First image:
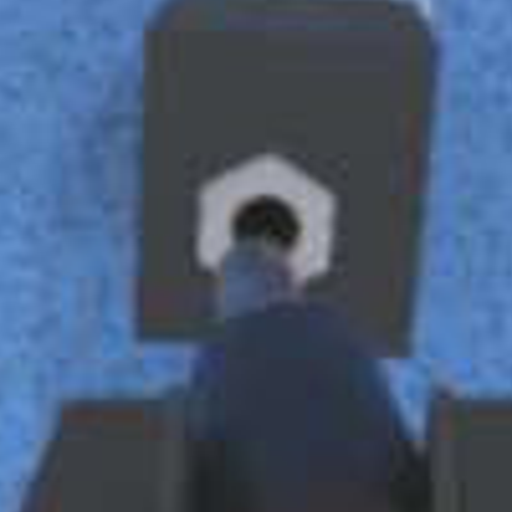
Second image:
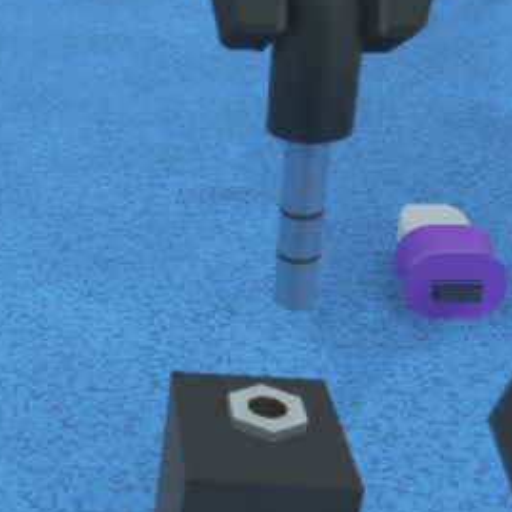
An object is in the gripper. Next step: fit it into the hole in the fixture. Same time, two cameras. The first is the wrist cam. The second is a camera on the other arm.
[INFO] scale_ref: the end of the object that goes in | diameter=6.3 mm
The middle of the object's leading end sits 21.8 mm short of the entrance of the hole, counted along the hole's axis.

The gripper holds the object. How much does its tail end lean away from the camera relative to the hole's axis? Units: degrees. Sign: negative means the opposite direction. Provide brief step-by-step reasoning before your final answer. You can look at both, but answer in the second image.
If it were straight, the object would be seen about 62° from end-on
It's seen about 58° from end-on
Its tail end leans 62 - 58 = 4° toward the camera, so its tip points away from the camera
Answer: -4
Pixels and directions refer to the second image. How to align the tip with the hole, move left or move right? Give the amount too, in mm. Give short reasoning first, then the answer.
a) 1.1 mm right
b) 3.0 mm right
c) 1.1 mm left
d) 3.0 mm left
Tip at (293, 303), hole at (267, 407)
Gap along the axis ≈ 21.8 mm
Pushed straight in, it lands at (272, 416)
Its miss has a component of 6.8 px right
Scale that way ≈ 6.1 px/mm
Offset = 6.8 / 6.1 = 1.1 mm
Answer: c
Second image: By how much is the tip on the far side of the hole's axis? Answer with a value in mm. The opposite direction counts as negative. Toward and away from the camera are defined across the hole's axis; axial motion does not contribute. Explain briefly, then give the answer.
The second image: tip at (293, 303), hole at (267, 407)
The first image: tip at (254, 273), hole at (265, 228)
Let g be the gap along the axis, d the offset away from the second image's camera, and s the offset to the right in the second image
s ≈ 1.1 mm
In the second image it looks 17.0 mm out along the axis: 0.84 g + 0.55 d = 17.0
In the first image it looks 3.7 mm out along the axis: 0.28 g + 0.94 d - 0.21 s = 3.7
Solving: g = 21.7 mm, d = -2.3 mm
Answer: -2.3
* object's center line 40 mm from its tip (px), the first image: (300, 455)
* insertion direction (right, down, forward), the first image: [0.00, -0.36, 0.93]
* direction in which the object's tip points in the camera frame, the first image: [-0.10, -0.31, 0.95]
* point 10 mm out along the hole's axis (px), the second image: (276, 357)
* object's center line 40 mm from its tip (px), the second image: (315, 59)
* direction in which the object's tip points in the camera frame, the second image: [0.08, 0.84, 0.54]
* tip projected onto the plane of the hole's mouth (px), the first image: (262, 202)
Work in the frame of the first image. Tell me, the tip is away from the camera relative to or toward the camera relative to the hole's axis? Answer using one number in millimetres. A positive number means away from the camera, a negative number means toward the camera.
-2.6
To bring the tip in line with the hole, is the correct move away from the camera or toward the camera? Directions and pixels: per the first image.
away
